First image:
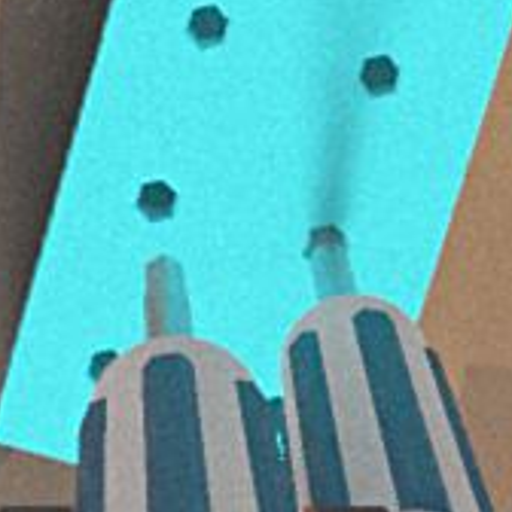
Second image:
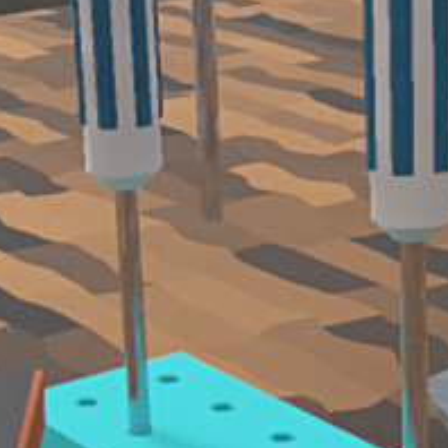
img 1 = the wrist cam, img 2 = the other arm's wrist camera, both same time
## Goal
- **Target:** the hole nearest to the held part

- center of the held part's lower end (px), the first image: x=163, y=274
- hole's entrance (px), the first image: x=156, y=199
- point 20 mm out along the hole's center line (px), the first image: x=155, y=246
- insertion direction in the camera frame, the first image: [0.00, -0.26, 0.96]
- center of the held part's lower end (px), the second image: x=212, y=220
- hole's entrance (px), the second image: x=223, y=406
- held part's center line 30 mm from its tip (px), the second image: x=203, y=28
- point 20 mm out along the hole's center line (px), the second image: x=218, y=287
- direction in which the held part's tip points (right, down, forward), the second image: [0.03, 0.93, 0.36]
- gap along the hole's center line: 31 mm
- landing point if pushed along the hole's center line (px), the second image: x=221, y=408
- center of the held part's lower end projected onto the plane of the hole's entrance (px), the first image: x=165, y=197

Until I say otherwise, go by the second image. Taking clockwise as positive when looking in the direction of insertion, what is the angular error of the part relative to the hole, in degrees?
-16°

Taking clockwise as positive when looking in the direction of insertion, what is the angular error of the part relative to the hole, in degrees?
-16°

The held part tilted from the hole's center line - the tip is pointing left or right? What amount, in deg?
0°

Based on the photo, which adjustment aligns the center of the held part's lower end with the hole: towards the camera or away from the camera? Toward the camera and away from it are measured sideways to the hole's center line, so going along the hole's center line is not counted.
away

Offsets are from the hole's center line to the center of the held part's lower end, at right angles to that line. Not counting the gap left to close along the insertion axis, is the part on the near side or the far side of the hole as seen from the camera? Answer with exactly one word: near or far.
near

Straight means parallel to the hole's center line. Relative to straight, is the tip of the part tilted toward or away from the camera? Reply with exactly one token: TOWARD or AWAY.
AWAY

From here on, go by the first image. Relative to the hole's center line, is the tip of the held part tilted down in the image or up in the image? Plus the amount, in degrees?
down, 1°
